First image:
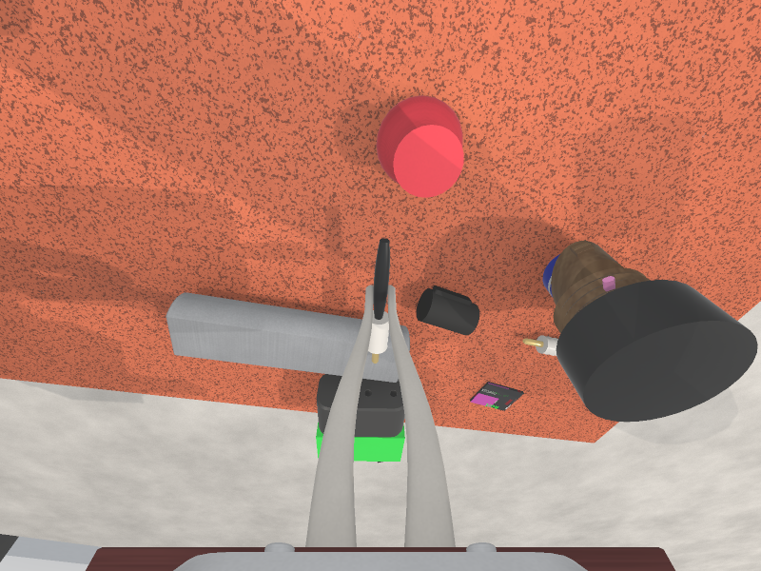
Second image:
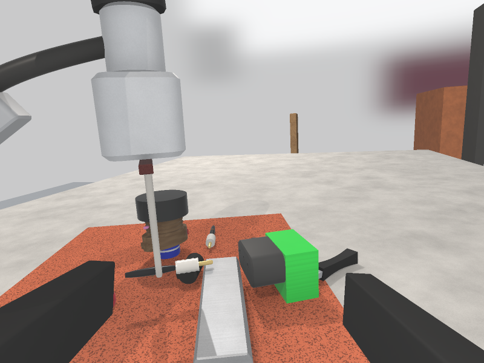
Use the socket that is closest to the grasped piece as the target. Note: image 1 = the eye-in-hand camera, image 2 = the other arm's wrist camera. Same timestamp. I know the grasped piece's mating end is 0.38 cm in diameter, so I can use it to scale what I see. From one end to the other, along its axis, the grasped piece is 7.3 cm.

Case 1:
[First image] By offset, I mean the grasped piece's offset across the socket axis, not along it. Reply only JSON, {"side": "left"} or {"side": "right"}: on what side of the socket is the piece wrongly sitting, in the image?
{"side": "right"}
